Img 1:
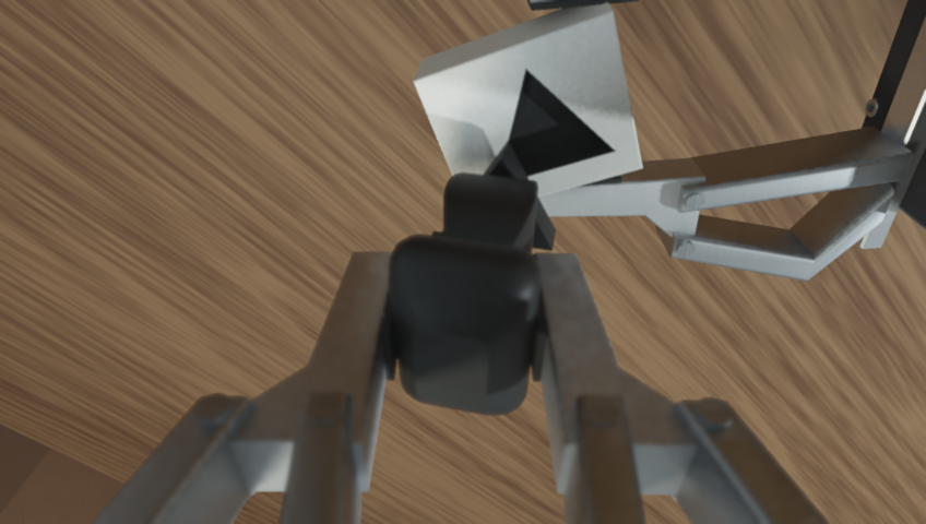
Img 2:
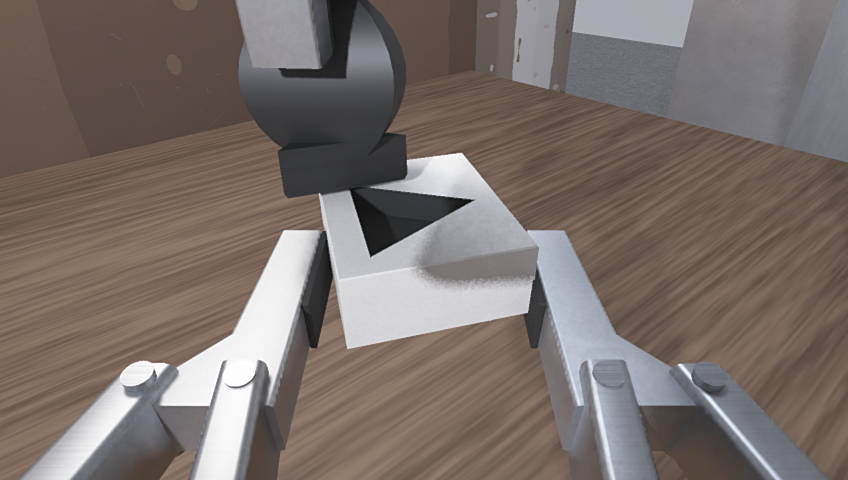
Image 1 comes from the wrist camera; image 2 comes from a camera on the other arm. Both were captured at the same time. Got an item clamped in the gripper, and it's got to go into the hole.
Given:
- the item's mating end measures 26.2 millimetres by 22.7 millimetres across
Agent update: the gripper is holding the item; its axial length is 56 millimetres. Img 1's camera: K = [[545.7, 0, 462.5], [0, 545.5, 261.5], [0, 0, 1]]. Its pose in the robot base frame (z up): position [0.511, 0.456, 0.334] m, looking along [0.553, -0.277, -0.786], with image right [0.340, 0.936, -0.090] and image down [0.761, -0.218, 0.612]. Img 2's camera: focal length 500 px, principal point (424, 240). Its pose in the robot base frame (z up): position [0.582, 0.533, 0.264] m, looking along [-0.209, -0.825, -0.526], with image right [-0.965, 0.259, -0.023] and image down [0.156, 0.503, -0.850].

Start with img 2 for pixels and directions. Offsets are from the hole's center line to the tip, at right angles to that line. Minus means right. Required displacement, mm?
-11.8 mm
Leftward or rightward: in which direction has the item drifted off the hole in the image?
Leftward
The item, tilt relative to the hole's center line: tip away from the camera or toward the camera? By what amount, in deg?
10° toward
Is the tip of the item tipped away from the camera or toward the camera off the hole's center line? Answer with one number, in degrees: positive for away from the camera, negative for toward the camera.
-10
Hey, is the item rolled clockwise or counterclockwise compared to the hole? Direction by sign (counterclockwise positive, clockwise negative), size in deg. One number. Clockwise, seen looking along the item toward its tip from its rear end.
-20
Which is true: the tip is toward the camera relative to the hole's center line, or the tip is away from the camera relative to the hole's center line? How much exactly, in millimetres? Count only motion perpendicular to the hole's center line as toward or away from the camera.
11.5 mm away
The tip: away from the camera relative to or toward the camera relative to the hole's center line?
Away
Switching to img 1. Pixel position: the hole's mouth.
(545, 137)
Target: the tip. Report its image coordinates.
(505, 195)
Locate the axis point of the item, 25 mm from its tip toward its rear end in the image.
(485, 258)
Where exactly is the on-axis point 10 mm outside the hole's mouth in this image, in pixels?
(548, 157)
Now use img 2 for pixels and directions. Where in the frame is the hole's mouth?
(398, 211)
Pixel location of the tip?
(339, 179)
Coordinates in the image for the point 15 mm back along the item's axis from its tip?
(331, 109)
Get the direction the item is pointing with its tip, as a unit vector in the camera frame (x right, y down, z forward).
[0.03, 0.91, 0.41]
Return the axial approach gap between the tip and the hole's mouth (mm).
2.4
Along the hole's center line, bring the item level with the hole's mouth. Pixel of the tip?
(340, 189)
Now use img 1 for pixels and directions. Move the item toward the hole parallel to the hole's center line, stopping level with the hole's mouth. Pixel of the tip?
(505, 190)
